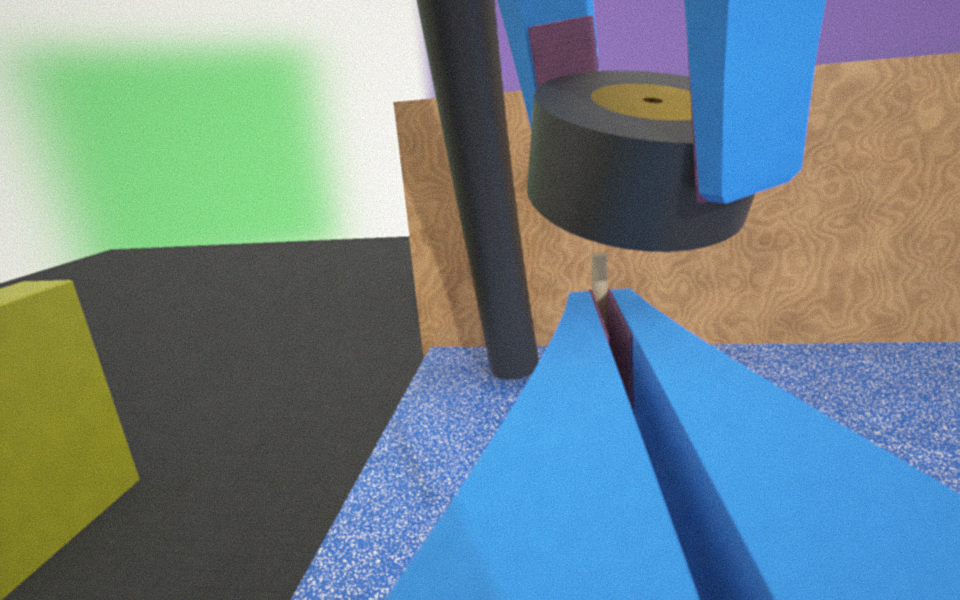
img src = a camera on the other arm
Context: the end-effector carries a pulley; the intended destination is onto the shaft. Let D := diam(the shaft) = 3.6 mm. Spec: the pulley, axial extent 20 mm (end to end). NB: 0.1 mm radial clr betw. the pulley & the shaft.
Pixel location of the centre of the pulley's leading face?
(632,198)
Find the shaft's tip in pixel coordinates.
(598,254)
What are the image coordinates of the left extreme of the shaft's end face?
(590,254)
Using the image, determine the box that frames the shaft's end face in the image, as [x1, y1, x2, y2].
[590, 252, 606, 256]
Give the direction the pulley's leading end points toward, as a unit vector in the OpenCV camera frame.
[-0.02, 0.80, 0.60]
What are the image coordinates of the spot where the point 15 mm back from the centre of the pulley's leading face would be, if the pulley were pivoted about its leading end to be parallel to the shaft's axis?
(631,124)
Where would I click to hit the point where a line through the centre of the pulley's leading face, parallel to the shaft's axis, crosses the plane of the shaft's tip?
(632,257)
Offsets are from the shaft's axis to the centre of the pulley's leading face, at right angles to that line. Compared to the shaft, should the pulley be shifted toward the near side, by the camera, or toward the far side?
Toward the far side, 4 mm.
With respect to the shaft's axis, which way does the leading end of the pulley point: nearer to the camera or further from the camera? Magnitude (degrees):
16 deg further
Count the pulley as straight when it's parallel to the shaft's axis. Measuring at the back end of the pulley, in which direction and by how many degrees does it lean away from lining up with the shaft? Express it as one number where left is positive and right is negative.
-10°
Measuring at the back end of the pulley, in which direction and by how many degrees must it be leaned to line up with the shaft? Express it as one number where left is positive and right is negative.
+10°
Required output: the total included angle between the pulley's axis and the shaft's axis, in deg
19
